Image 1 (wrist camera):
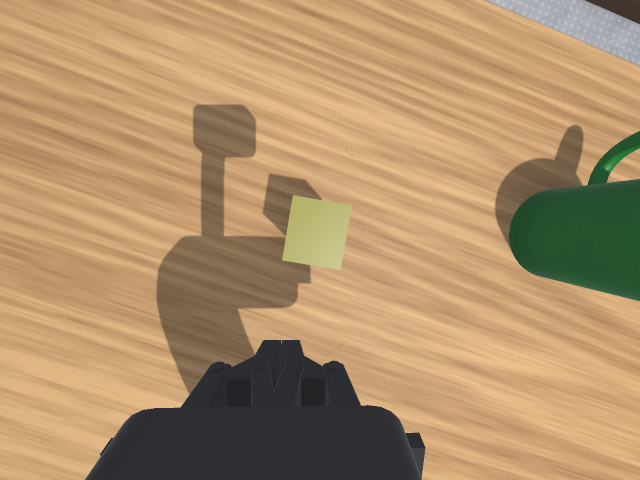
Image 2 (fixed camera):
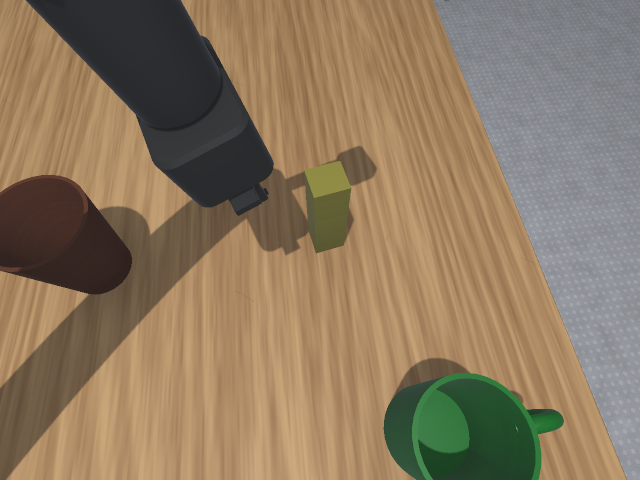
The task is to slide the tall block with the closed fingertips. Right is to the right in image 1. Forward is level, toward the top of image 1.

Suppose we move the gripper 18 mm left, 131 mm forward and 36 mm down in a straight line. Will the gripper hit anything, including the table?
Yes
